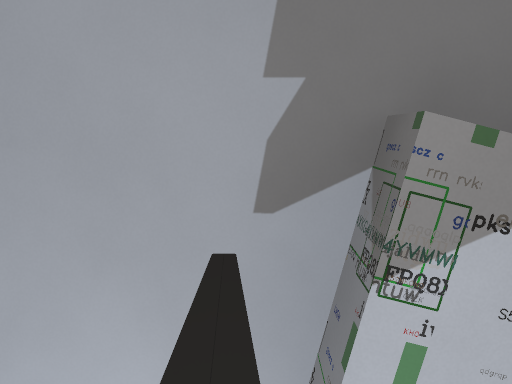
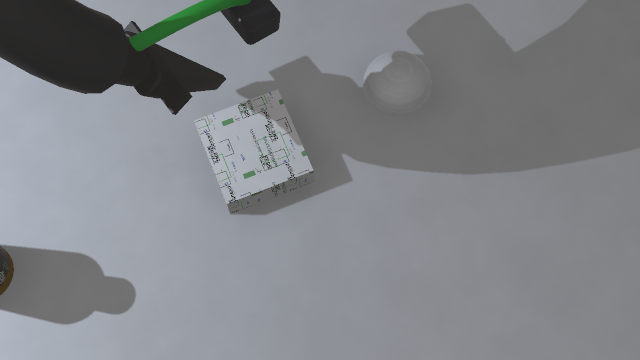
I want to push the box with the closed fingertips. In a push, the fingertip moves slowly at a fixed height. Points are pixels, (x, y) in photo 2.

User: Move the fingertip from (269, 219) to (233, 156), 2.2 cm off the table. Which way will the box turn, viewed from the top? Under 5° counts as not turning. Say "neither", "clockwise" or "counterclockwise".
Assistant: clockwise
